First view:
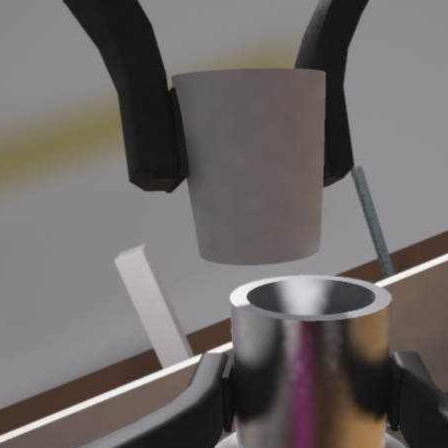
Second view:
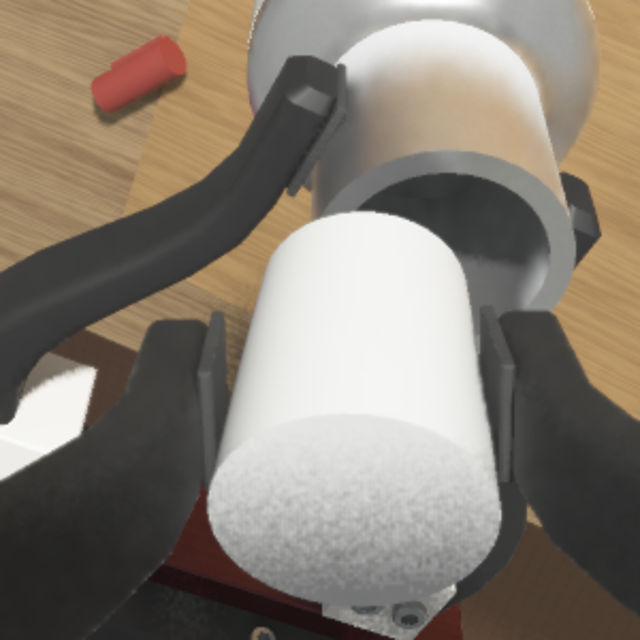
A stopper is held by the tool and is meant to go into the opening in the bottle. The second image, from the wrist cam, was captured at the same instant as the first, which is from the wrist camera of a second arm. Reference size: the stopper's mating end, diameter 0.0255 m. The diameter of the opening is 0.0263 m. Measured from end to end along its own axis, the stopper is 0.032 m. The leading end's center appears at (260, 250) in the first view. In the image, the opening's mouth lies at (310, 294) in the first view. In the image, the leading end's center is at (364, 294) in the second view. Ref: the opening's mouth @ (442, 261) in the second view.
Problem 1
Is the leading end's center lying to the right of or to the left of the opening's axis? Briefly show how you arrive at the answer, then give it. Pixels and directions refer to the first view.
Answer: Leading end at (260, 250), opening at (310, 294)
Gap along the axis ≈ 9.7 mm
Pushed straight in, it lands at (261, 297)
Its miss has a component of 49.3 px left
Scale that way ≈ 4.97 px/mm
Offset = 49.3 / 4.97 = 9.9 mm
=> Left
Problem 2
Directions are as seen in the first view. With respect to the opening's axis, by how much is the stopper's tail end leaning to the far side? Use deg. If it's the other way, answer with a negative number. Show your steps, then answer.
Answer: If it were straight, the stopper would be seen about 78° from end-on
It's seen about 77° from end-on
Its tail end leans 78 - 77 = 1° to the near side, so its leading end points to the far side
=> -1
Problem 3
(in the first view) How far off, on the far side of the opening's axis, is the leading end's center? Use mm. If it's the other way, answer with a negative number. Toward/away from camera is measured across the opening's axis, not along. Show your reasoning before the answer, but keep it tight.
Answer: The first view: leading end at (260, 250), opening at (310, 294)
The second view: leading end at (364, 294), opening at (442, 261)
Let g be the gap along the axis, d the offset away from the first view's camera, and s the offset to the right in the first view
s ≈ -9.9 mm
In the first view it looks 8.7 mm out along the axis: 0.96 g + 0.28 d + 0.01 s = 8.7
In the second view it looks 2.8 mm out along the axis: 0.63 g - 0.65 d + 0.43 s = 2.8
Solving: g = 9.6 mm, d = -1.5 mm
=> -1.5
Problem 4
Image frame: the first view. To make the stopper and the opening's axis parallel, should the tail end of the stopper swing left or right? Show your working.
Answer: Leading end at (260, 250)
30 mm back along its center line: (250, 85)
If it were straight, that would be at (256, 85)
The difference has a component of 6.2 px left
At about 5.63 px/mm, that's 6.2 / 5.63 = 1.1 mm
Its tail end leans asin(1.1 / 30) = 2° that way, so its leading end points right
=> Right
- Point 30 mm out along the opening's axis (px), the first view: (311, 141)
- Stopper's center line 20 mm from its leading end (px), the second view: (358, 424)
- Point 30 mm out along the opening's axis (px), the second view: (461, 446)
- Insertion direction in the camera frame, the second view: [0.00, -0.58, 0.82]
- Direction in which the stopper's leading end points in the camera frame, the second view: [0.05, -0.58, 0.81]
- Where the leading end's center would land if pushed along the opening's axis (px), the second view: (363, 242)
